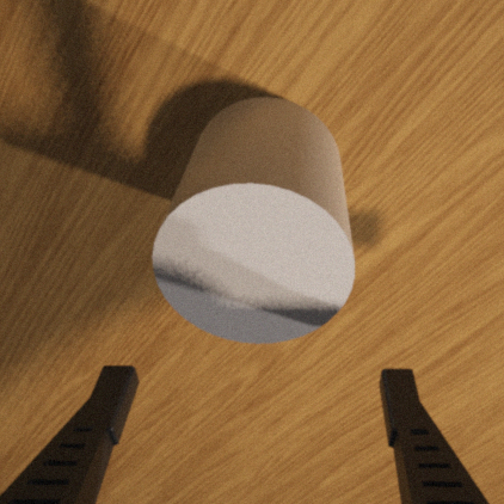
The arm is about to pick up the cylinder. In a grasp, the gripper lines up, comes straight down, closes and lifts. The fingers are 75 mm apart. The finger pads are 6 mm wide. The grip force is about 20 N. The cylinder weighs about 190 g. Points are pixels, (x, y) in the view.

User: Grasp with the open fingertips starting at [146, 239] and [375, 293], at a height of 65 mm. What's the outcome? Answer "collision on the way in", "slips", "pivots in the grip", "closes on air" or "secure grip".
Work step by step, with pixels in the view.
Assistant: Way in: clear.
The fingers overlap it by 6 mm from their tips.
Width at the pads: 61 mm
Once gripped, the pads press on it head-on.
Weight: about 190 g
Center of mass: [262, 213], 3 mm horizontally from the middle of where it's gripped
The pads can hold that.
Answer: secure grip
